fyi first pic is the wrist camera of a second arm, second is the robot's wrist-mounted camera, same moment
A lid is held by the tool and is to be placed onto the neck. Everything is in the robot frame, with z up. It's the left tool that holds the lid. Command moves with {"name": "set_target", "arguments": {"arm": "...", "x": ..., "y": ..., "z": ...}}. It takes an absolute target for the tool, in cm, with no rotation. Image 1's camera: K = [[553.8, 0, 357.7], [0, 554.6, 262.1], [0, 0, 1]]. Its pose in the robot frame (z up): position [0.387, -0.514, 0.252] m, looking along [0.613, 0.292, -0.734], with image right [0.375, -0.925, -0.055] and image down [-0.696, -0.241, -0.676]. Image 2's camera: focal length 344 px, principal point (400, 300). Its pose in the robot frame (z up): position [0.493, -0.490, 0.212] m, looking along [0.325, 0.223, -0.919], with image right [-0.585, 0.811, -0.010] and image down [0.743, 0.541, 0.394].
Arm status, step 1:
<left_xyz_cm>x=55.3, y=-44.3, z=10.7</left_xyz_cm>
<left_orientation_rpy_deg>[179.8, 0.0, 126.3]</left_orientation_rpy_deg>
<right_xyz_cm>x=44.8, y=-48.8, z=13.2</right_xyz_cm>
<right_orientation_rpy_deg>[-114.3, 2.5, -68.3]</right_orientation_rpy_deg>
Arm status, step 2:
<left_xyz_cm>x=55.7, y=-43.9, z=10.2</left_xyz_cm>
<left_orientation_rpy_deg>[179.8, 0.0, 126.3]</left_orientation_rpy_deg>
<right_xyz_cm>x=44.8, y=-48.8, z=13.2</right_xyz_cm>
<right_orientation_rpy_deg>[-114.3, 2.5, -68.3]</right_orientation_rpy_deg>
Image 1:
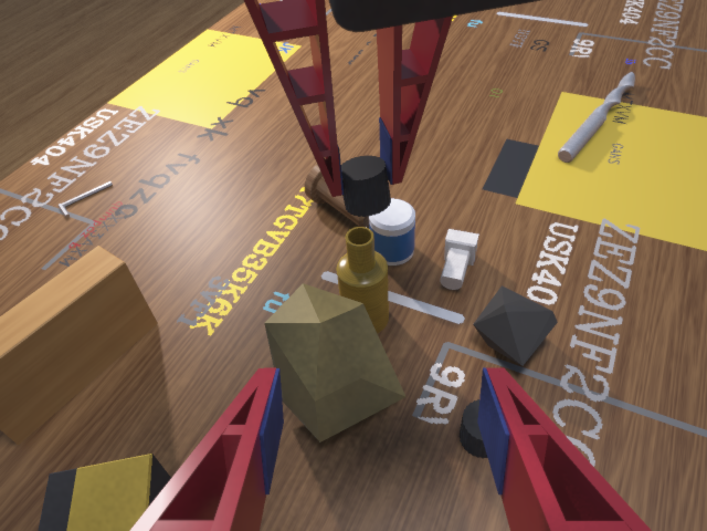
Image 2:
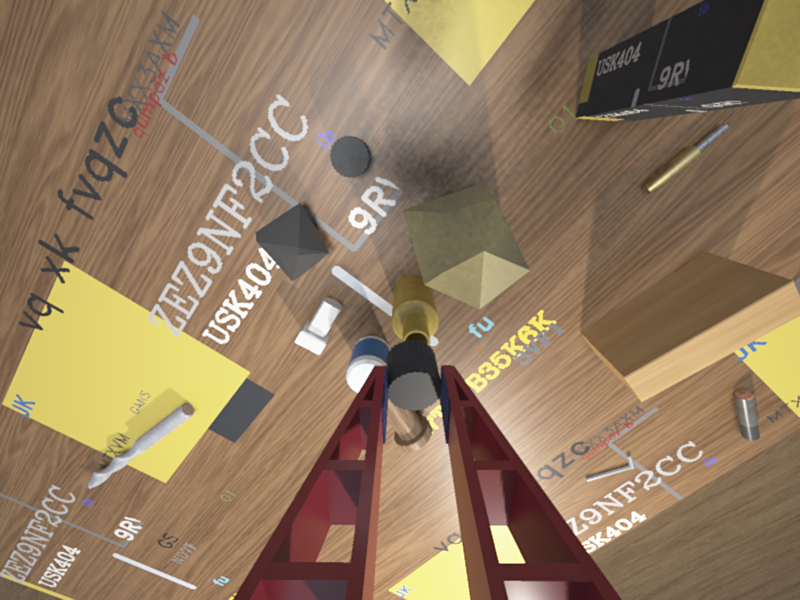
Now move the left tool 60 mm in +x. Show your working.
Now at x=55.7, y=-43.9, z=10.2
Move by x=6.0, y=0.0, z=0.0
x: 55.7 + 6.0 = 61.7
y: -43.9 + 0.0 = -43.9
z: 10.2 + 0.0 = 10.2
Final answer: {"name": "set_target", "arguments": {"arm": "left", "x": 61.7, "y": -43.9, "z": 10.2}}
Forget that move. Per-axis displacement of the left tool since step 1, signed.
x=0.4, y=0.4, z=-0.5
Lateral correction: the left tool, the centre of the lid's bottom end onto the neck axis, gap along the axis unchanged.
{"name": "set_target", "arguments": {"arm": "left", "x": 56.1, "y": -43.2, "z": 10.2}}
